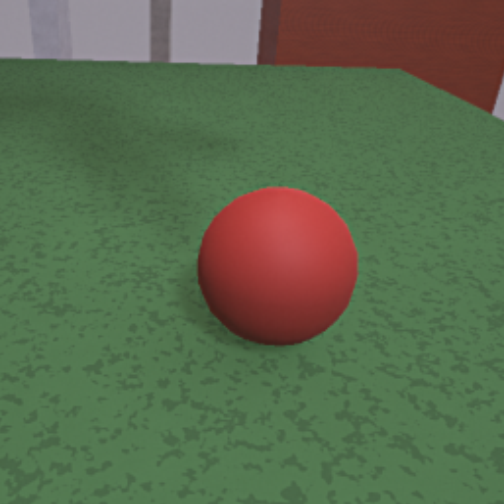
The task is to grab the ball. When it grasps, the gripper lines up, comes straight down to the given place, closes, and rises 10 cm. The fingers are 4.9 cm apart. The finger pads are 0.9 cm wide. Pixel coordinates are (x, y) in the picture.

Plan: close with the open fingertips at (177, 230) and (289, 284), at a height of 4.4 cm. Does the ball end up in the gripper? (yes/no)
no
